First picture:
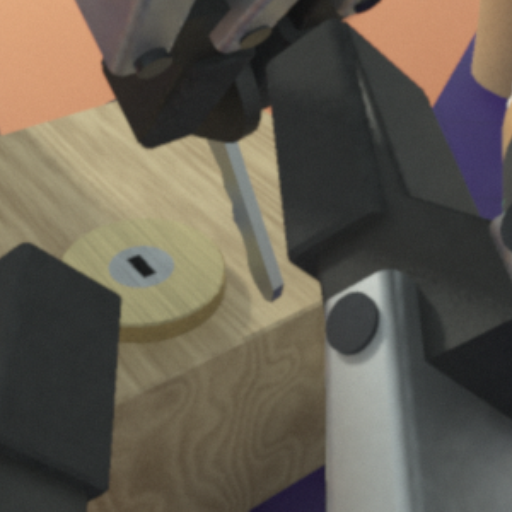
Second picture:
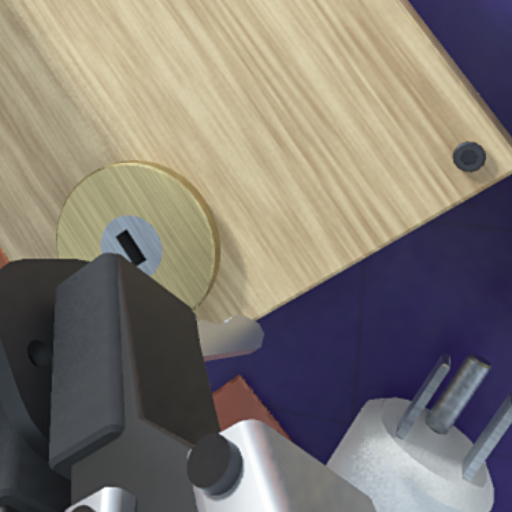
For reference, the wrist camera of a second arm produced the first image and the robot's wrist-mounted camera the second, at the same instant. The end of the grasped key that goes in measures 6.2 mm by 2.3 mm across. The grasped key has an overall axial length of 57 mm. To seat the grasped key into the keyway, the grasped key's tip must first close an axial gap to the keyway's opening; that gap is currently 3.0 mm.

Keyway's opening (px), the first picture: (141, 266)
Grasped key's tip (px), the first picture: (273, 298)
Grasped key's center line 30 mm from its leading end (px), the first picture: (220, 137)
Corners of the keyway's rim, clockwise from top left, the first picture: (125, 259), (139, 254), (157, 273), (143, 278)
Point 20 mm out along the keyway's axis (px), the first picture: (137, 173)
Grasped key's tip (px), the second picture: (256, 332)
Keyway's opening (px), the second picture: (131, 248)
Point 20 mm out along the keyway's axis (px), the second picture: (82, 274)
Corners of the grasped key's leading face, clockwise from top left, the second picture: (248, 330), (259, 323), (264, 333), (253, 340)
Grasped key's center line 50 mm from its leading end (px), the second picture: (41, 359)
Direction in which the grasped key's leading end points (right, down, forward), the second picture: [0.69, 0.09, 0.72]
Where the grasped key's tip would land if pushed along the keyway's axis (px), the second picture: (260, 326)
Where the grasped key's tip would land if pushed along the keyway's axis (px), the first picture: (272, 312)
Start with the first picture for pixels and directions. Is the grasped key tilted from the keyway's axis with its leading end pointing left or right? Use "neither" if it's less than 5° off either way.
Right
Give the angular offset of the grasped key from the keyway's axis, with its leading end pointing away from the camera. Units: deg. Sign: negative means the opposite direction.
-12
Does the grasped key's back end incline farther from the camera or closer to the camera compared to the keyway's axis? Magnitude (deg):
Farther, 12°
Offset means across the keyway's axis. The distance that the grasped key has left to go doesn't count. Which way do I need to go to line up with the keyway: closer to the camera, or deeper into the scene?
Deeper into the scene.
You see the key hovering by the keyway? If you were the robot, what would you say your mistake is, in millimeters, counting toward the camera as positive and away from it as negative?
+12.7 mm
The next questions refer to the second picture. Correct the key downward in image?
No
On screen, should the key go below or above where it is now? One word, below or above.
above
